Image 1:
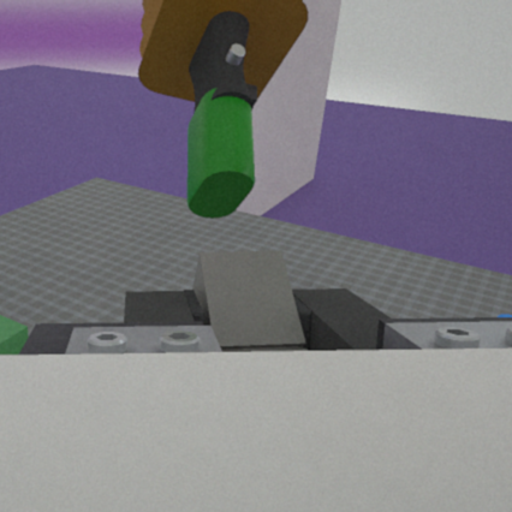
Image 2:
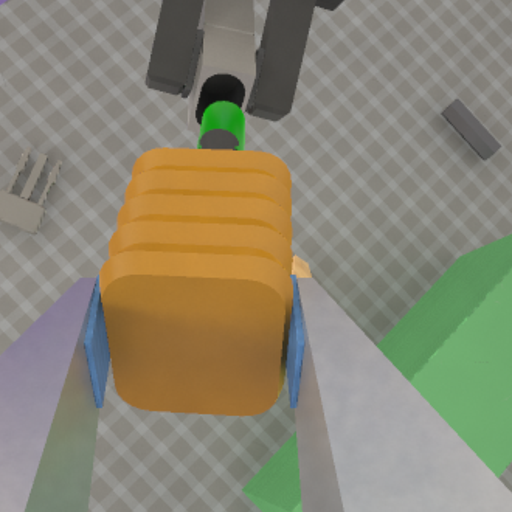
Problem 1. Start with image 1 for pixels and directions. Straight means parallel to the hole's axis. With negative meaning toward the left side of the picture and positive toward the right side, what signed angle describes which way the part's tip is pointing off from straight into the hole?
-8°

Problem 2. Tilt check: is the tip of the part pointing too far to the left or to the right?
left

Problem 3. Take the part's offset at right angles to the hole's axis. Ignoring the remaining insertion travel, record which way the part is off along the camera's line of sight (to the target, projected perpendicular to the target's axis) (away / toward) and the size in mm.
Toward, 5.5 mm

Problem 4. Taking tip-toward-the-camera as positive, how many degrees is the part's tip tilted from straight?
-9 degrees

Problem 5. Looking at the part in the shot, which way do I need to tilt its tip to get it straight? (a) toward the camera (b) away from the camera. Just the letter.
a

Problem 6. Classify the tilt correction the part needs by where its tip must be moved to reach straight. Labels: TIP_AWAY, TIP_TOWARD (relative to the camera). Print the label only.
TIP_TOWARD

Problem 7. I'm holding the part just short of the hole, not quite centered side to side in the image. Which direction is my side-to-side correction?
Leftward.

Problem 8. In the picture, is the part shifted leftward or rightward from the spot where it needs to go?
It's shifted rightward.
